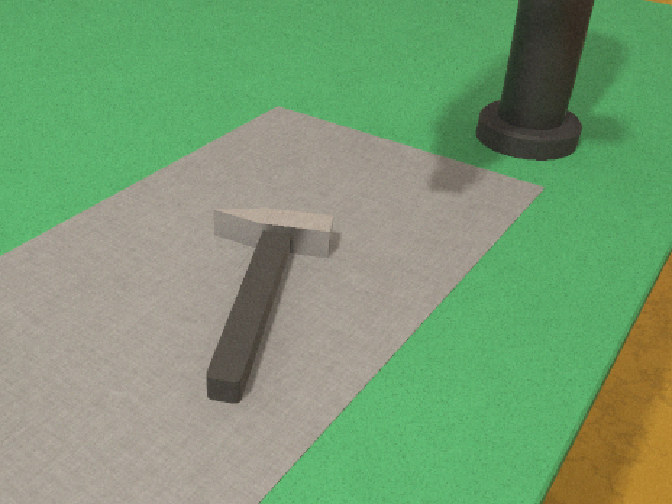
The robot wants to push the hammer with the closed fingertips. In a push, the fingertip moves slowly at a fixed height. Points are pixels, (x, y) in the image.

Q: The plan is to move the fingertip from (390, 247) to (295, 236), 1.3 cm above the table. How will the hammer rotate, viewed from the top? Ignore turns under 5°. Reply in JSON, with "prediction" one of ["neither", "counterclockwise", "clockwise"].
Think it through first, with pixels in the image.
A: In the image, it goes mostly left.
The center of mass is at (280, 238).
The push's line passes through the center of mass.
Pushing left, through the center of mass, slides it with almost no turn.
Answer: {"prediction": "neither"}
